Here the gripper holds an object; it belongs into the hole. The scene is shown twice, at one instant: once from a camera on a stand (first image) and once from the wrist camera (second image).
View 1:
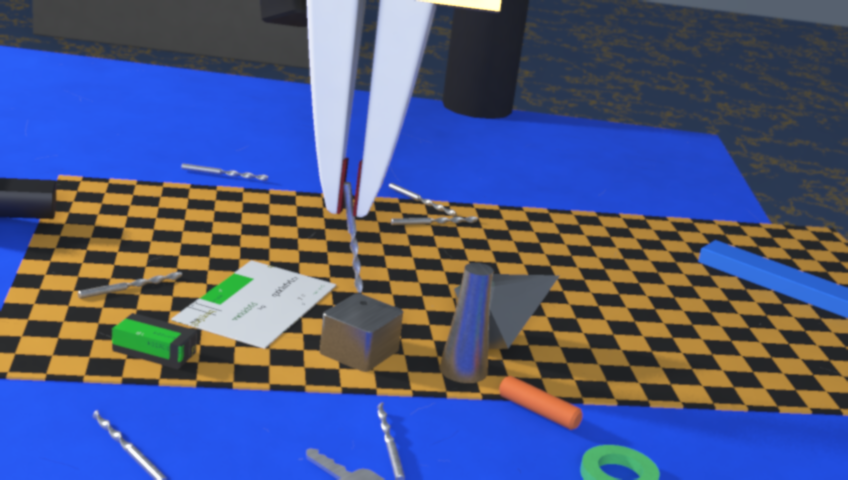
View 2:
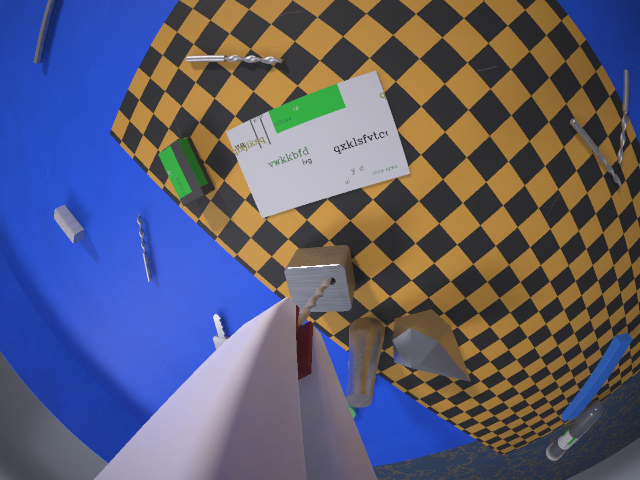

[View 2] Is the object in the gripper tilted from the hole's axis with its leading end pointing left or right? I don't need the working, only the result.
Right
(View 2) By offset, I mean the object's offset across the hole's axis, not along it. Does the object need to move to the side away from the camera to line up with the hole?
Yes
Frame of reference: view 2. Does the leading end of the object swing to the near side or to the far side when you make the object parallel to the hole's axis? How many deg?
Near side, 8°
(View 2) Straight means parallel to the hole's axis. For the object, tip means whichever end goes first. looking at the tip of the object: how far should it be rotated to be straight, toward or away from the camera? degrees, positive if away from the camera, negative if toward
-8°
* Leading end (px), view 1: (359, 291)
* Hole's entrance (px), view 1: (363, 303)
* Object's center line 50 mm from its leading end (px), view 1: (348, 199)
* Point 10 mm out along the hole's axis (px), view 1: (365, 285)
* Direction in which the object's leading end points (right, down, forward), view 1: [0.08, 0.92, 0.38]
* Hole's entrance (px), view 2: (331, 281)
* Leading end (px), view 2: (329, 280)
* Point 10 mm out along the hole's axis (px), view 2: (328, 292)
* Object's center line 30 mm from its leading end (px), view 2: (307, 308)
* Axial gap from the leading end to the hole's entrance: 5 mm
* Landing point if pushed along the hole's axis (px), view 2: (330, 275)
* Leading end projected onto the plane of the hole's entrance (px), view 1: (358, 300)
